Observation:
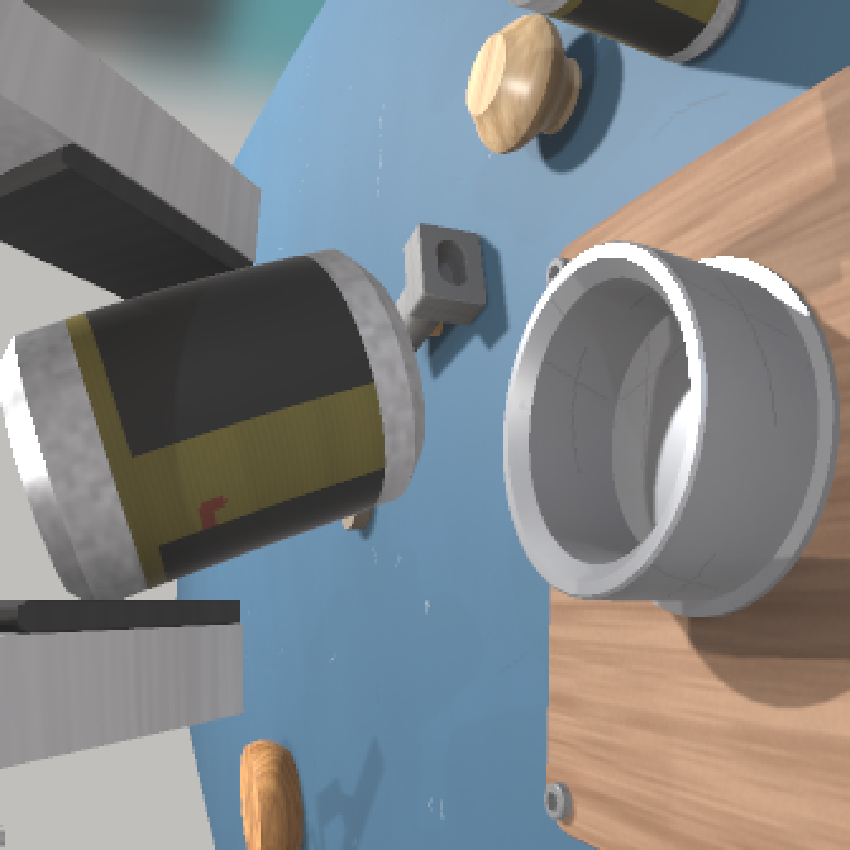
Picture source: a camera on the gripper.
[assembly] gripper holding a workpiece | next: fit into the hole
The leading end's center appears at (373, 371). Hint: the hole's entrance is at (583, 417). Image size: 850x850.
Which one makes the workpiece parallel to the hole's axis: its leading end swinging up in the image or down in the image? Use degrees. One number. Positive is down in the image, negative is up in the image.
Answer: 20
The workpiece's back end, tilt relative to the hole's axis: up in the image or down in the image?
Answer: down
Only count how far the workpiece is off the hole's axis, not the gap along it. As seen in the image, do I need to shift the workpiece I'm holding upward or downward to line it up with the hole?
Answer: downward
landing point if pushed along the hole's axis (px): (621, 404)
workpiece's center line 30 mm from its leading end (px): (44, 476)
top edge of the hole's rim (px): (602, 274)
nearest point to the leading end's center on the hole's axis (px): (350, 389)
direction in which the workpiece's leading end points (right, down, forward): [0.86, -0.35, 0.37]
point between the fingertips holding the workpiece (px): (185, 442)
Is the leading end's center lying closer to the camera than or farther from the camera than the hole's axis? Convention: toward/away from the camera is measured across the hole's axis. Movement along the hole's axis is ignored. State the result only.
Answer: closer
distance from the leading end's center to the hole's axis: 7.3 mm
